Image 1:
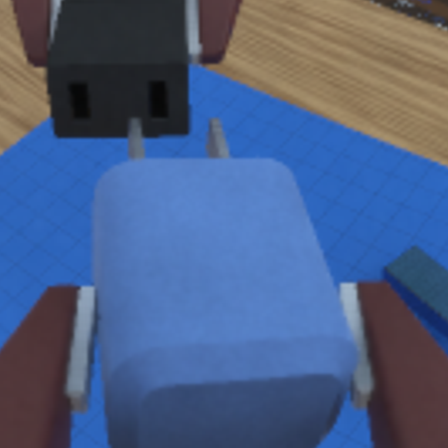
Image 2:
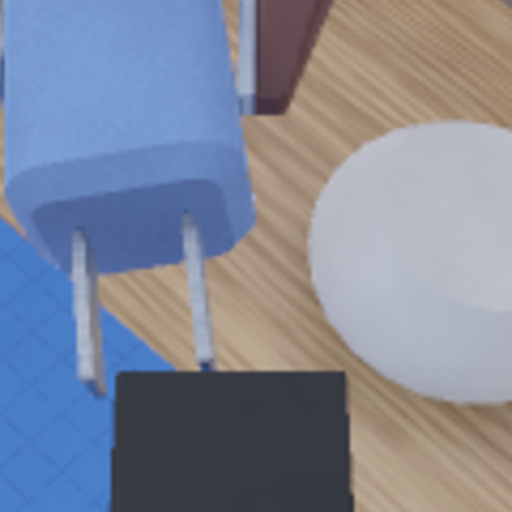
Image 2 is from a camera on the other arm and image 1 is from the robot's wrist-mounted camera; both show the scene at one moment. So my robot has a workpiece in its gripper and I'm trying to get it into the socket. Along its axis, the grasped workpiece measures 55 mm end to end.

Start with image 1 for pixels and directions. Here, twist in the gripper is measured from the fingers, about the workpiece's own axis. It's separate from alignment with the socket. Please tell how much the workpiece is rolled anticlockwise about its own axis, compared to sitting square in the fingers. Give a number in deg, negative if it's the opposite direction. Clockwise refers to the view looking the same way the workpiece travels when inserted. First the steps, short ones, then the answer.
Across its tip, its midline runs from [128, 132] to [216, 131]
Square in the fingers, that would run from [128, 136] to [216, 127]
So it's rolled about 7° clockwise
So: -7

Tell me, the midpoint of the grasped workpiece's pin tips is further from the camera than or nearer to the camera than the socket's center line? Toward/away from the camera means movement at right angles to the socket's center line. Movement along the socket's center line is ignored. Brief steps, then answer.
Image 1: tip at [172, 132], socket at [118, 102]
Image 2: tip at [150, 382], socket at [231, 398]
Let g be the gap along the axis, d the offset away from image 1's camera, and s the offset to the right in image 1
s ≈ 8.9 mm
In image 1 it looks 3.9 mm out along the axis: 0.59 g + 0.8 d - 0.04 s = 3.9
In image 2 it looks 1.7 mm out along the axis: 0.94 g - 0.35 d - 0.03 s = 1.7
Solving: g = 3.2 mm, d = 3.0 mm
So: Further
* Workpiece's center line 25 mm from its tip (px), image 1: [195, 242]
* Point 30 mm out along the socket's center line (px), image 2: [230, 155]
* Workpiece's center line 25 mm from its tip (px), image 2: [132, 187]
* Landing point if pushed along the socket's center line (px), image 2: [150, 410]
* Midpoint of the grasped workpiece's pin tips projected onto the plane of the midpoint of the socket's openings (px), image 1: [172, 120]

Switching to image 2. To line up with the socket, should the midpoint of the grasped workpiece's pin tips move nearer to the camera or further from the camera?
Nearer
